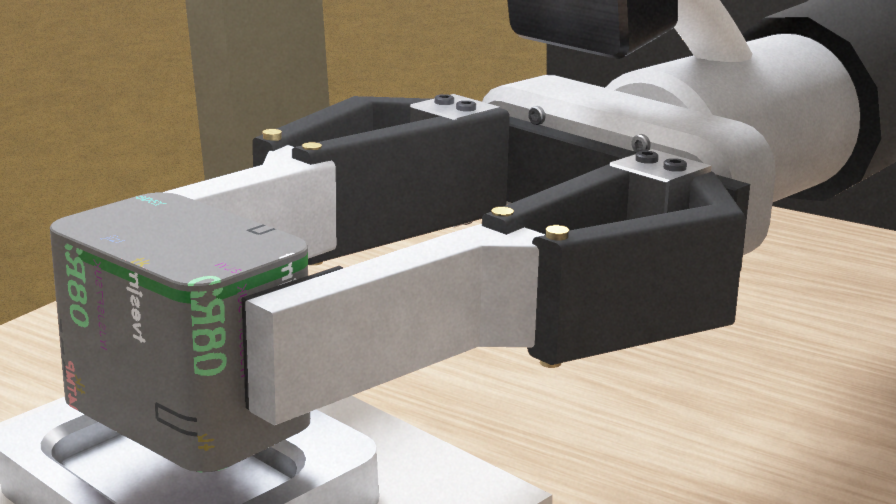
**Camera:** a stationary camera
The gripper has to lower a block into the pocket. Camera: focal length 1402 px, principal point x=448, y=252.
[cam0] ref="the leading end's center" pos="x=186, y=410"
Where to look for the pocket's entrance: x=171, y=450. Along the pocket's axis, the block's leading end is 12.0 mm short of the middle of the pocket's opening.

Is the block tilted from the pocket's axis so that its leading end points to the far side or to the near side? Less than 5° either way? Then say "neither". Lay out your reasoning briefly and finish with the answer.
If it were straight, the block would be seen about 62° from end-on
It's seen about 63° from end-on
Its top leans 63 - 62 = 1° to the far side, so its leading end points to the near side
=> neither
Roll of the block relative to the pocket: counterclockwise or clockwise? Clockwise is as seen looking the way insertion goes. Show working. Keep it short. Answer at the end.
Across its leading end, its midline runs from x=124, y=437 to x=244, y=385
Matched to the pocket, that would run from x=120, y=435 to x=248, y=387
So it's rolled about 5° counterclockwise
=> counterclockwise
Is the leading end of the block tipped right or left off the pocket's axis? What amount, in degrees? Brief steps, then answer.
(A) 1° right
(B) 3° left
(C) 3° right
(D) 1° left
Leading end at x=186, y=410
30 mm back along its center line: x=179, y=273
If it were straight, that would be at x=170, y=274
The difference has a component of 9.4 px right
At about 5.23 px/mm, that's 9.4 / 5.23 = 1.8 mm
Its top leans asin(1.8 / 30) = 3° that way, so its leading end points left
=> B
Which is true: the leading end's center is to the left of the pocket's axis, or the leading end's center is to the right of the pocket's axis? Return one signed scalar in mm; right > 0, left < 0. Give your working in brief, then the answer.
Leading end at x=186, y=410, pocket at x=171, y=450
Gap along the axis ≈ 12.0 mm
Pushed straight in, it lands at x=192, y=461
Its miss has a component of 20.3 px right
Scale that way ≈ 4.92 px/mm
Offset = 20.3 / 4.92 = 4.1 mm
=> +4.1
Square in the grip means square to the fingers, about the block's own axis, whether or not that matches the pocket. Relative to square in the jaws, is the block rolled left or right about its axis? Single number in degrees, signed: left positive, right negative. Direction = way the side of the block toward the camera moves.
-4
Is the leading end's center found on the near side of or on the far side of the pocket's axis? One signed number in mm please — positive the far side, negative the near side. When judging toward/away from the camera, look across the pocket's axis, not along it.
-5.7
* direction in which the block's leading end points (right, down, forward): [-0.02, 0.93, 0.36]
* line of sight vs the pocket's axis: 60°
